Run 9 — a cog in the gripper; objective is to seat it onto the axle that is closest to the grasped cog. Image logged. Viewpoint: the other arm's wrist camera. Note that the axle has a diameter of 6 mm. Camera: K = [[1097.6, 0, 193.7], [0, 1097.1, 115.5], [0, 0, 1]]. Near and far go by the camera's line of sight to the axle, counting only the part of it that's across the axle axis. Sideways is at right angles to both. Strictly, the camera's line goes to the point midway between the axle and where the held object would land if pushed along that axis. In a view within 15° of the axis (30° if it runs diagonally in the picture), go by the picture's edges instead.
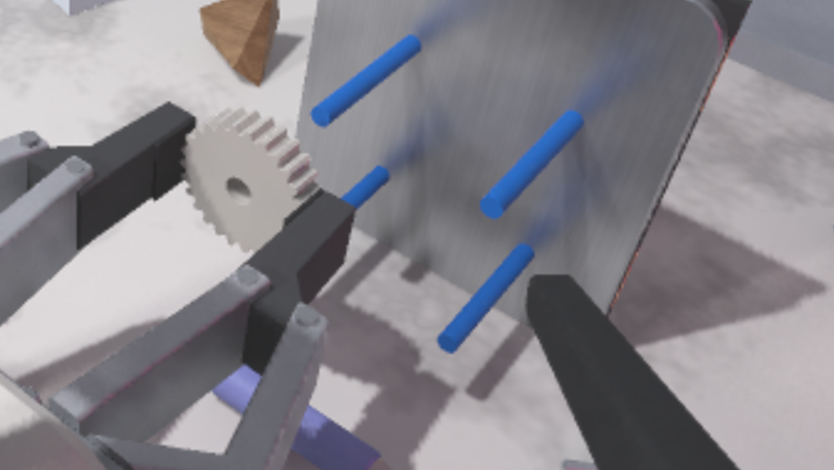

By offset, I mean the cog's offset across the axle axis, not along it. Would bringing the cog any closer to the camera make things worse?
No
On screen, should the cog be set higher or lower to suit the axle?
higher
